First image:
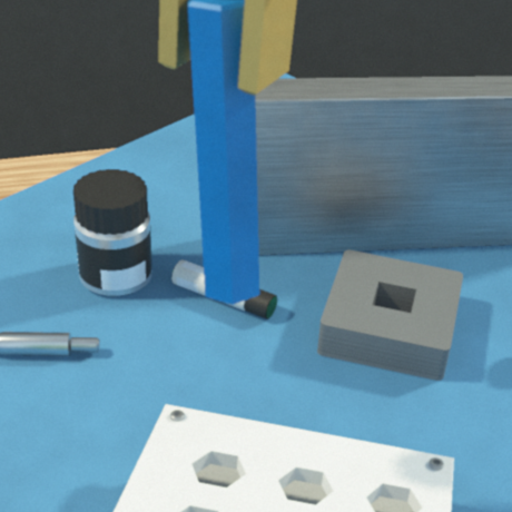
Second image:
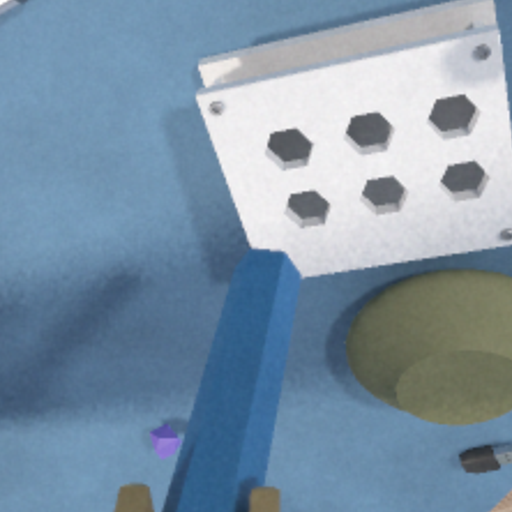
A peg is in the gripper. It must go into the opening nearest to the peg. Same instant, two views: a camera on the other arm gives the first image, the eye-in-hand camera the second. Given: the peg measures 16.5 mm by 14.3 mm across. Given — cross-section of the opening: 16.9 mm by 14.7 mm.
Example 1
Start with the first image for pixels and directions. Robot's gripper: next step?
Swing the peg's back end 5.0 degrees right, pivoting on its tip. Twist it 15.8 degrees counterclockwise, as seen from its back end. Move the peg 1 mm left and 2 mm toward the camera. Then guide it straight in.
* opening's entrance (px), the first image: [218, 468]
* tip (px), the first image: [232, 289]
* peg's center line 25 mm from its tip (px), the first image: [229, 206]
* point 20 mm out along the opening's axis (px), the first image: [222, 416]
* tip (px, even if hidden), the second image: [268, 268]
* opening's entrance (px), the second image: [289, 149]
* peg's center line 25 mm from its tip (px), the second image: [249, 350]
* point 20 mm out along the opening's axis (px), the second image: [284, 182]
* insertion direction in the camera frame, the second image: [0.07, -0.50, 0.86]
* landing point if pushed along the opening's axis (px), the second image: [288, 144]
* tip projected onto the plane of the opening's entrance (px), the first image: [221, 464]
